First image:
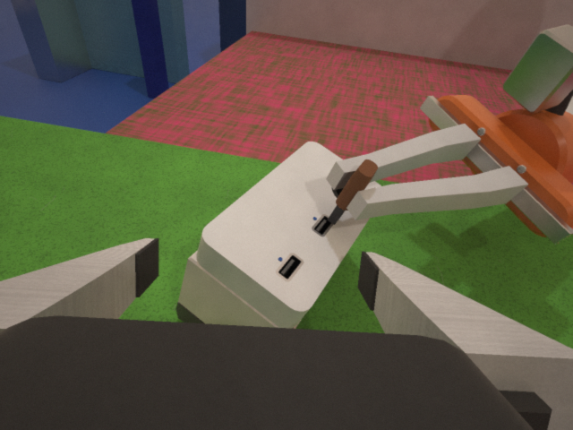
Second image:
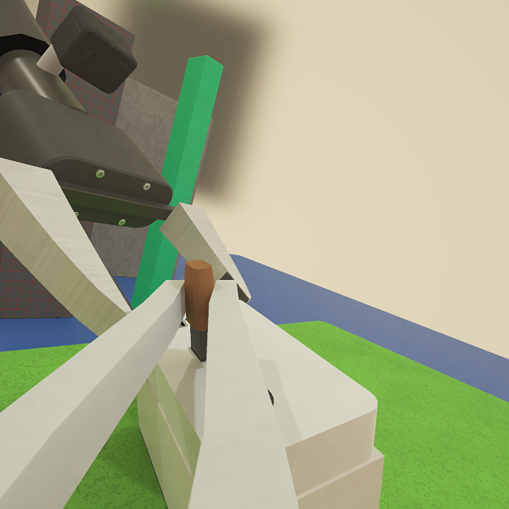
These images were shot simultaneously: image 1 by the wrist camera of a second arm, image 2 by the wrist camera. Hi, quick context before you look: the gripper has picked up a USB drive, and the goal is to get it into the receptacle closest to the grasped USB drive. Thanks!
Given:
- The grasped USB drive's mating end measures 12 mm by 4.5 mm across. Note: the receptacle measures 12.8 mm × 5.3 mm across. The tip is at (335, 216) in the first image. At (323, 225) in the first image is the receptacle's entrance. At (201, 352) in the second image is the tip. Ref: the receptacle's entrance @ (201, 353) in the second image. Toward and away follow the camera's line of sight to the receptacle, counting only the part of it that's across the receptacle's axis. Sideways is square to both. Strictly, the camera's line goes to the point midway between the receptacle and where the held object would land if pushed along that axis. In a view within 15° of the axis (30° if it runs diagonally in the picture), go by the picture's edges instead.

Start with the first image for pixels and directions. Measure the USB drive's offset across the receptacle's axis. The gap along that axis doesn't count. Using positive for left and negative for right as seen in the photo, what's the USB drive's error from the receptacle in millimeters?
-2.7 mm

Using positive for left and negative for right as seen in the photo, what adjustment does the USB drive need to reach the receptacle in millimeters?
+2.7 mm

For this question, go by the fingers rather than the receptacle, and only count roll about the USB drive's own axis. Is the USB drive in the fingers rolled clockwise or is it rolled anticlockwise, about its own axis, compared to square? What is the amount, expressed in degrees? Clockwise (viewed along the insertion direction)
28.6° anticlockwise

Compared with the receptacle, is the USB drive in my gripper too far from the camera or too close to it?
It's too far from the camera.

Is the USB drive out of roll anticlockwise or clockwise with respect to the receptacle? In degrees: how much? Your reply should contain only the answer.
0.0°

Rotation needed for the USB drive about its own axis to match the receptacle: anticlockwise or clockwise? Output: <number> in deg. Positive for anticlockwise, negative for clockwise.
0.0
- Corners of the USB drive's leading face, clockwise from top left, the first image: (336, 207), (343, 212), (334, 225), (326, 220)
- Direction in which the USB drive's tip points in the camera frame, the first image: [-0.32, 0.62, 0.72]
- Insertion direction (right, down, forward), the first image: [-0.32, 0.62, 0.71]
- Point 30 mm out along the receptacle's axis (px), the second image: (199, 281)
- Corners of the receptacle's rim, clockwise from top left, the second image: (190, 348), (202, 345), (214, 359), (201, 362)
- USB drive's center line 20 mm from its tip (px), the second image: (199, 303)
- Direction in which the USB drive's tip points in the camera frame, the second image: [0.00, 0.97, 0.24]
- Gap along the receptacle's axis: 3.9 mm
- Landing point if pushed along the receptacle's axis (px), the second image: (202, 362)
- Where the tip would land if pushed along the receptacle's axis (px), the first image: (332, 221)
